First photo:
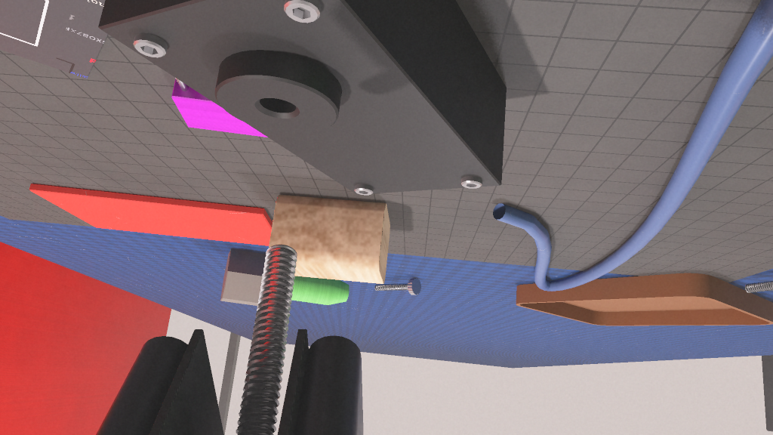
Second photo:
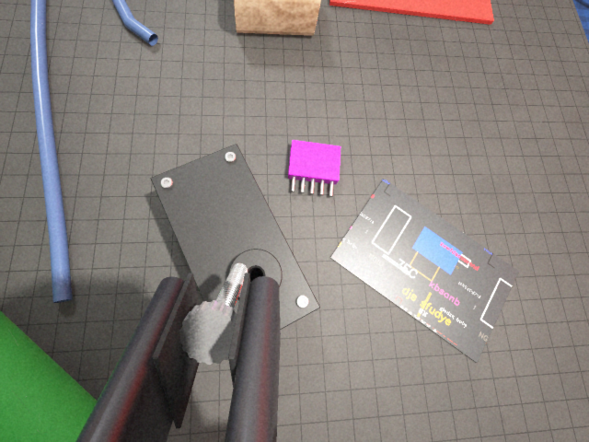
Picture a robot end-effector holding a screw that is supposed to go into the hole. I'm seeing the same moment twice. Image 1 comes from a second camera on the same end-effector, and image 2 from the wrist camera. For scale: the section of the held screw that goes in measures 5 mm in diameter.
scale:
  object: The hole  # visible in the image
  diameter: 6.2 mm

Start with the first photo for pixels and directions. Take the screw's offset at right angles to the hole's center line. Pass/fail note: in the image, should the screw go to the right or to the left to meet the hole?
To the left
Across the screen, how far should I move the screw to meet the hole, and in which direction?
4.4 mm to the left
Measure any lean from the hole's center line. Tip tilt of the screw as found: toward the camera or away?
As found, the tip is tilted 27° away from the camera.
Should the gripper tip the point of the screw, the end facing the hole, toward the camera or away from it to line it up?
Toward the camera
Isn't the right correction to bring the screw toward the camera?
No
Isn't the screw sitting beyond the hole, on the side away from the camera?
No
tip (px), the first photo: (282, 253)
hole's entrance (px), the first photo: (277, 108)
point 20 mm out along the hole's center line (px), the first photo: (258, 221)
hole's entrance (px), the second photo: (255, 275)
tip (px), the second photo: (239, 270)
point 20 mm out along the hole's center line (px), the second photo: (255, 269)
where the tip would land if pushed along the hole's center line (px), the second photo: (243, 277)
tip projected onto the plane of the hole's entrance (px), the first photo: (303, 109)
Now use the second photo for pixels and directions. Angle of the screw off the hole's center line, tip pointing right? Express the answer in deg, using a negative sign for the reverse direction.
5
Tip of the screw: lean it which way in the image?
Left
